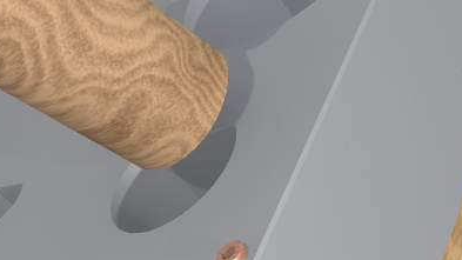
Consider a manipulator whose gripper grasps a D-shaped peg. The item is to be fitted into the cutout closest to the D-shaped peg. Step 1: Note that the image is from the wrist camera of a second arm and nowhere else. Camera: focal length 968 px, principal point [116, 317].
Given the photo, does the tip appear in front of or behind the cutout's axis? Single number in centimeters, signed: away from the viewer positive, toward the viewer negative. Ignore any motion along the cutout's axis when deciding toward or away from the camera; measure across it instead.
0.69
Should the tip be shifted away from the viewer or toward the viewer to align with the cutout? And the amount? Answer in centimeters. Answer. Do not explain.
Toward, 0.69 cm
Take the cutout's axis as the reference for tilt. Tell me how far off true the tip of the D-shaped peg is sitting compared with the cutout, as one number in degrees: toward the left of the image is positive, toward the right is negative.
-13°
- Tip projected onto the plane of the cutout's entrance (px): [195, 127]
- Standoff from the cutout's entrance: 0.70 cm
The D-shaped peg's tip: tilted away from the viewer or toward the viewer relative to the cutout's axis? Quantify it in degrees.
Away, 12°
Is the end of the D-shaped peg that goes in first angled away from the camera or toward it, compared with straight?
away
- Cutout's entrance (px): [171, 170]
